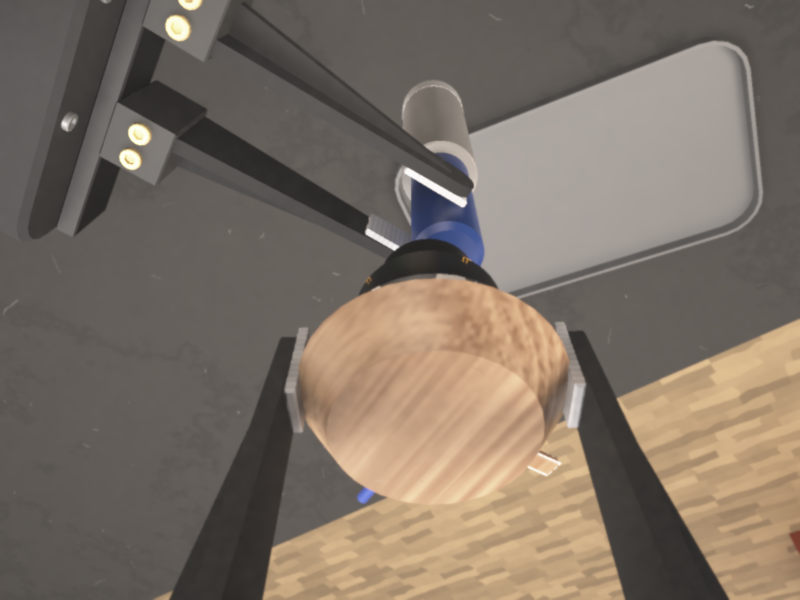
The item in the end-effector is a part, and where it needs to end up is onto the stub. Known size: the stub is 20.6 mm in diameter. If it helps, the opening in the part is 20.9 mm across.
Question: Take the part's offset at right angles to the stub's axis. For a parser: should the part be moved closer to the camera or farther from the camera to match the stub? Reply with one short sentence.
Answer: It should be moved farther from the camera.

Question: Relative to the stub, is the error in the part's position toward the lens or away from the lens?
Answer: Toward the lens

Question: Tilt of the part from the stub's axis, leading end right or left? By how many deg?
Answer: 0.0 degrees

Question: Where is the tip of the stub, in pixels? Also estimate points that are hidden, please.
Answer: [448, 257]

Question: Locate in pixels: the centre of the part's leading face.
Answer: [427, 280]

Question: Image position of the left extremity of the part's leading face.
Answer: [380, 283]

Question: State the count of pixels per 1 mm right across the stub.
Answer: 3.6

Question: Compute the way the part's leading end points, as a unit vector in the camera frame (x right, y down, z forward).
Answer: [0.01, -0.56, 0.83]

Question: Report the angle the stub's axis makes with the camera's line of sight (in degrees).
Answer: 30.4

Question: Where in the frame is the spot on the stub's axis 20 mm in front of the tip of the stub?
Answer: [452, 297]

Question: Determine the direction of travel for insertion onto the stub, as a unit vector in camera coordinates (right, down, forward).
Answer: [0.01, -0.56, 0.83]

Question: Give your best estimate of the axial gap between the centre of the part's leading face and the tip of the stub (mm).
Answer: 14.2

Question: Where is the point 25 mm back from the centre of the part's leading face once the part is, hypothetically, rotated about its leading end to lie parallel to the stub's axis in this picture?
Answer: [430, 339]

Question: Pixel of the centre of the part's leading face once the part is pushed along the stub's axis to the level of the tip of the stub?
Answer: [426, 252]
